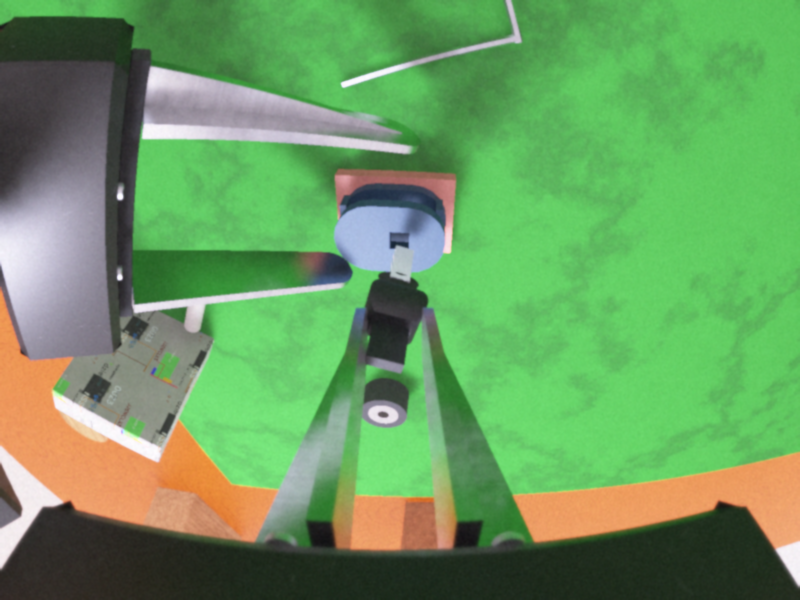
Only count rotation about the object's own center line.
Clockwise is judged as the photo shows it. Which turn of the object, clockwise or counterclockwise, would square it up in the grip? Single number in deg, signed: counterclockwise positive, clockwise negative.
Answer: 14
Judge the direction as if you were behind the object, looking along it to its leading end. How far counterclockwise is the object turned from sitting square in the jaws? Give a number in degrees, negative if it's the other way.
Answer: -14
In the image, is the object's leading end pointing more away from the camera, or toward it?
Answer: Away
